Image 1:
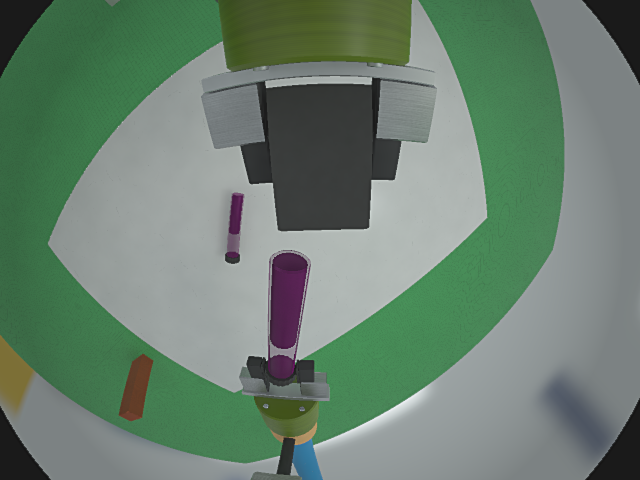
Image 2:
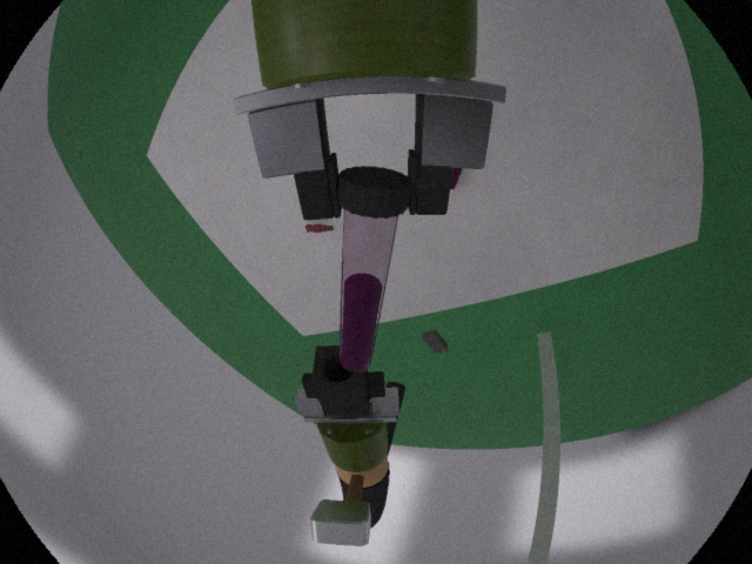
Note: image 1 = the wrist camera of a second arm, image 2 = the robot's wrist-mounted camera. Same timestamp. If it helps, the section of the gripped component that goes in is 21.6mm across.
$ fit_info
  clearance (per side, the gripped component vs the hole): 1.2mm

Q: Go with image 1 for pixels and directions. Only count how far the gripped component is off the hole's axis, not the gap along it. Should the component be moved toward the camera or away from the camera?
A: away from the camera
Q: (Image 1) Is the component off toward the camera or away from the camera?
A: toward the camera
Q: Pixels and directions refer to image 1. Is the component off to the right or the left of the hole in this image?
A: The left
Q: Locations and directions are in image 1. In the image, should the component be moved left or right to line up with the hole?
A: Right
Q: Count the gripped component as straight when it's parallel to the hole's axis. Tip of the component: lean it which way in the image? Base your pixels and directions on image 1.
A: Left
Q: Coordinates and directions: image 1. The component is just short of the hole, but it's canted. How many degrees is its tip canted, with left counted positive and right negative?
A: -11°
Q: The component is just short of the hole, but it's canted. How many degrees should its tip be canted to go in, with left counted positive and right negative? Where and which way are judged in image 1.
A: +11°
